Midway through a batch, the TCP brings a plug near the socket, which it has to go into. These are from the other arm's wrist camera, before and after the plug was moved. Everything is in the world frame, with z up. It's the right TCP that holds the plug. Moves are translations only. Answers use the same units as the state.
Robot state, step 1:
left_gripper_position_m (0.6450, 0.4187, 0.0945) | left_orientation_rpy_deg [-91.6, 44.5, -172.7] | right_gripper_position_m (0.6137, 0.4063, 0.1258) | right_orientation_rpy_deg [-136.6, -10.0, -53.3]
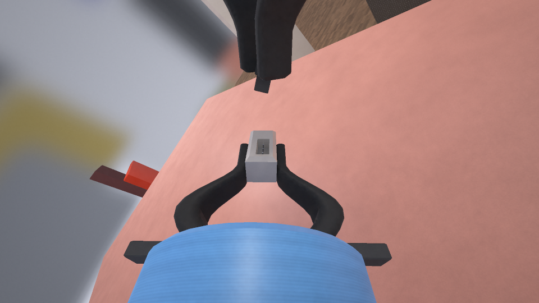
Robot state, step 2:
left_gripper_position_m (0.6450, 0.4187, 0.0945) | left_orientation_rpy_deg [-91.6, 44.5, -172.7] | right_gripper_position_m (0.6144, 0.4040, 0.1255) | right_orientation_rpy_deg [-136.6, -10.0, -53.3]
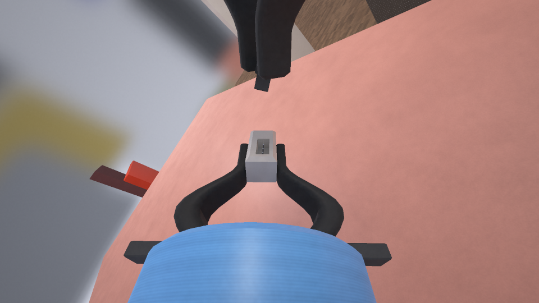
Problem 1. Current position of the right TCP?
(0.6144, 0.4040, 0.1255)
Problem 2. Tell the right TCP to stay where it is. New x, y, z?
(0.6144, 0.4040, 0.1255)
